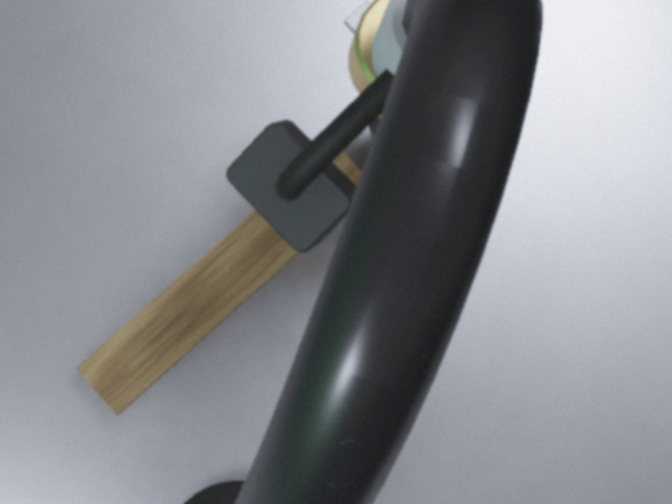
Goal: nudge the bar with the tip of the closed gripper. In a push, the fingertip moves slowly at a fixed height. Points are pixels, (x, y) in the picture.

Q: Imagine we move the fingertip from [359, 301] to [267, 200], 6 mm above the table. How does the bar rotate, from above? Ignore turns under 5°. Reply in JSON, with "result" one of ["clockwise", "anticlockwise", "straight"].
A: {"result": "anticlockwise"}
